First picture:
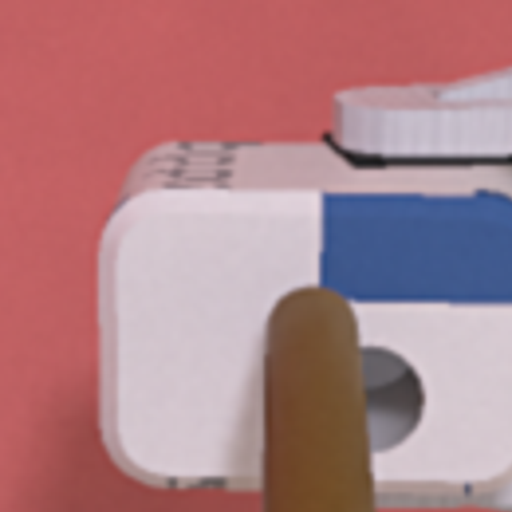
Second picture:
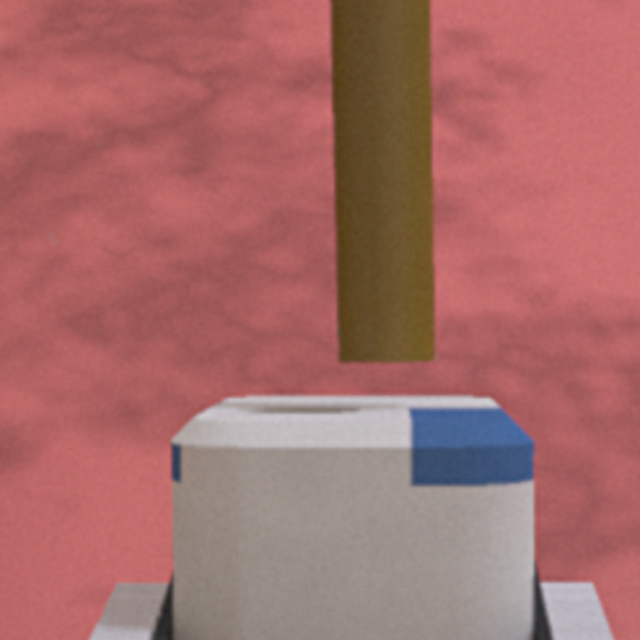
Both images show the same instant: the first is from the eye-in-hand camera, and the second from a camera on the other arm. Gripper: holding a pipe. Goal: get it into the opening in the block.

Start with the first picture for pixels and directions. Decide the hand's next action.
Move the pipe 4.3 mm right and 6.2 mm down in the image. Then push it straight in.
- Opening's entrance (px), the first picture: [368, 400]
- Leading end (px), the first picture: [312, 331]
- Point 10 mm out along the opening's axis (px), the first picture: [369, 437]
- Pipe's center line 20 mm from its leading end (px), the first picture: [315, 409]
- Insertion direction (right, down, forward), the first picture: [0.01, -0.34, 0.94]
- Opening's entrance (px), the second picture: [298, 410]
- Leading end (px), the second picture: [387, 360]
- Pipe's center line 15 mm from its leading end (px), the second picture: [382, 145]
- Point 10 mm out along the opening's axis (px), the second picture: [297, 263]
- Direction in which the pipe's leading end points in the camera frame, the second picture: [0.02, 0.99, 0.16]
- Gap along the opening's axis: 3.3 mm
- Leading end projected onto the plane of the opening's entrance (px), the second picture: [387, 407]
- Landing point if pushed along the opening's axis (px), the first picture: [312, 320]
